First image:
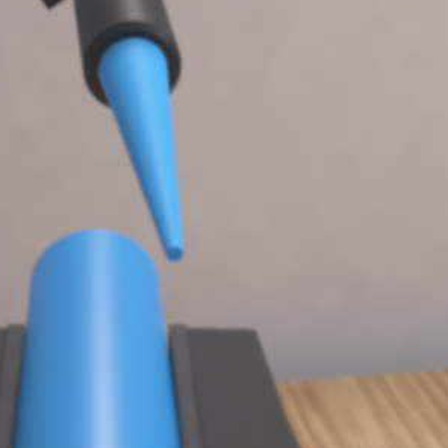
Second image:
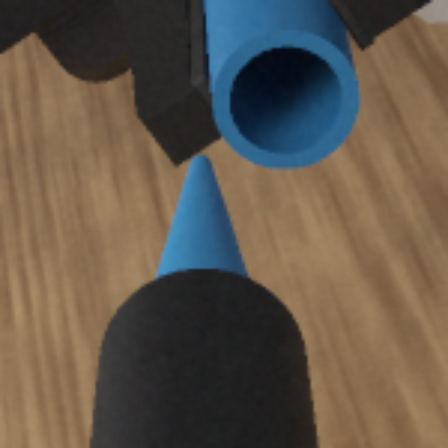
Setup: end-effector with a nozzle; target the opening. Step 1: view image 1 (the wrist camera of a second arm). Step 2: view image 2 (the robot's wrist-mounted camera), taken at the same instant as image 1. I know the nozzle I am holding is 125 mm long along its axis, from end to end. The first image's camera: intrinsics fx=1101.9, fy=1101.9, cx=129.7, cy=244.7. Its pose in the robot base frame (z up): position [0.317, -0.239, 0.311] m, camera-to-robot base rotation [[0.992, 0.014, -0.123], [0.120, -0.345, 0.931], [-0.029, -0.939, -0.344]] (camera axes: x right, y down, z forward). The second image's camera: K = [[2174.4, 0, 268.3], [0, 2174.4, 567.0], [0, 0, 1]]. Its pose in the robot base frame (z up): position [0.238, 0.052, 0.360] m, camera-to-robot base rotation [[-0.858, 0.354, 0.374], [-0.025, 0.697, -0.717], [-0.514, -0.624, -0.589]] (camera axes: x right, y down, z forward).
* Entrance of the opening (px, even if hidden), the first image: (94, 287)
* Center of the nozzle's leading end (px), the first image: (174, 254)
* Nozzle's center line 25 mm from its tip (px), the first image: (151, 150)
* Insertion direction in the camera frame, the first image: [0.04, 0.44, -0.90]
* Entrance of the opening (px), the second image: (286, 100)
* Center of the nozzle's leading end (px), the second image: (200, 165)
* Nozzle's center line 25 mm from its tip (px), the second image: (201, 250)
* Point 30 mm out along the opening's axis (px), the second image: (306, 238)
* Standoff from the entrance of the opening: 5.5 mm
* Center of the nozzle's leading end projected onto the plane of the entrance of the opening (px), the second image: (199, 142)
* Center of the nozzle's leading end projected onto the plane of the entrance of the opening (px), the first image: (178, 276)
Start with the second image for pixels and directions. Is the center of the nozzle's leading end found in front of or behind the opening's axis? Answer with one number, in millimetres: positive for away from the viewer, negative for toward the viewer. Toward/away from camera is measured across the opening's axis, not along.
+3.3
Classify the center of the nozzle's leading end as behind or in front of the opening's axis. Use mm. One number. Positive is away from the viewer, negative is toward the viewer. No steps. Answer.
+3.3
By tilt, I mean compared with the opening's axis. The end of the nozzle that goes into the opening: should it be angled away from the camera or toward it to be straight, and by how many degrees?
Toward the camera, 8°
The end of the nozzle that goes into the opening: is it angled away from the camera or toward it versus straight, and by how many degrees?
Away from the camera, 8°
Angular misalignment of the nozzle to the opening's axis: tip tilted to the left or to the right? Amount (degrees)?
0°
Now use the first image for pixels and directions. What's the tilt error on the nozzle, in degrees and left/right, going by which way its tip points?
3° right
